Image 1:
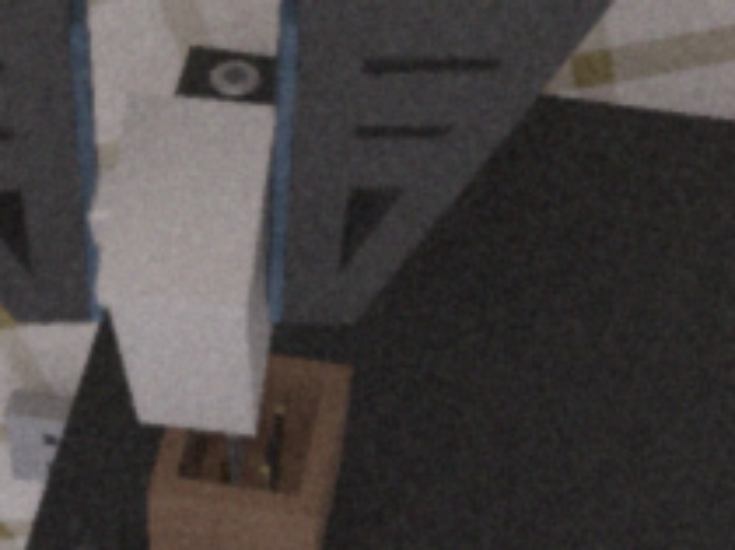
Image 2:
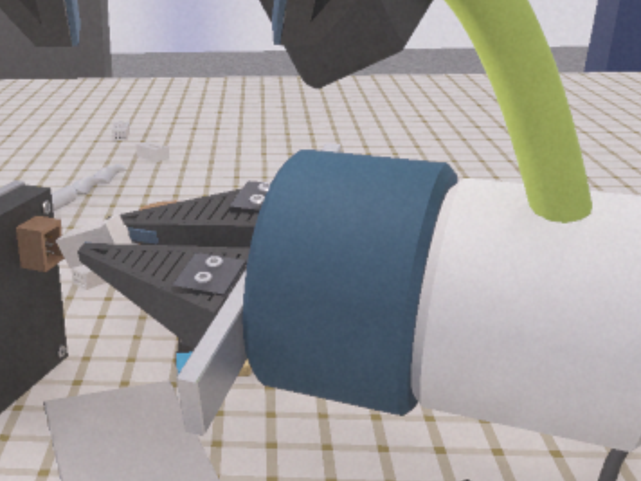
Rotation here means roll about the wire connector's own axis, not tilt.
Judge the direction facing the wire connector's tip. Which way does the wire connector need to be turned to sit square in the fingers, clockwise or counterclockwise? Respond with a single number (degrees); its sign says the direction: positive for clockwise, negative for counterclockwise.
9

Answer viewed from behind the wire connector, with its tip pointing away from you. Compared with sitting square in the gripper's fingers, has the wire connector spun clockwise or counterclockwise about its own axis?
clockwise

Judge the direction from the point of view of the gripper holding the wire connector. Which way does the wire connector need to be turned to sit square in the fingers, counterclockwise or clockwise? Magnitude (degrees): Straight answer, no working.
counterclockwise, 9 degrees

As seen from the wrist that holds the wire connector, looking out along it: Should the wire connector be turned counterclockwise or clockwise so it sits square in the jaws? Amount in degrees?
counterclockwise, 9 degrees
